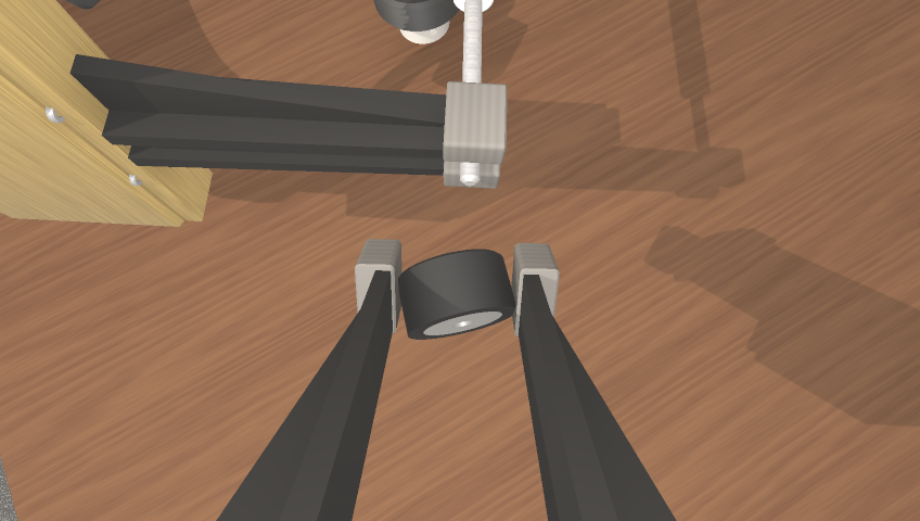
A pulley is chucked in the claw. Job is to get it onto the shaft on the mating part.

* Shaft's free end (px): (469, 183)
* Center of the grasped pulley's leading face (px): (449, 269)
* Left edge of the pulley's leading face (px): (396, 280)
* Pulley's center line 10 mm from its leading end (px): (458, 305)
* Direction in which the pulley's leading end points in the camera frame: [-0.23, -0.93, 0.30]
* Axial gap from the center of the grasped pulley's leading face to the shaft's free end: 23.0 mm
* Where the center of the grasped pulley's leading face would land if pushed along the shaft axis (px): (452, 189)
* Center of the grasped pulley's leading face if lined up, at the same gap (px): (468, 264)

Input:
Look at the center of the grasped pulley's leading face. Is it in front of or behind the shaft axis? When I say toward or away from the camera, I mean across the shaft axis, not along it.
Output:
Behind

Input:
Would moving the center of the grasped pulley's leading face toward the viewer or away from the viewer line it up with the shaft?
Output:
Toward

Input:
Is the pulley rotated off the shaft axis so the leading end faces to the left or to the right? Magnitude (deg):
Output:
15 deg left

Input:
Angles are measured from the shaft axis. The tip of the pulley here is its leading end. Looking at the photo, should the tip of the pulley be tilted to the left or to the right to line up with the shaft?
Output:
To the right.

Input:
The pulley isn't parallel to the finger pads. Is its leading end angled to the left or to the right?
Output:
Left
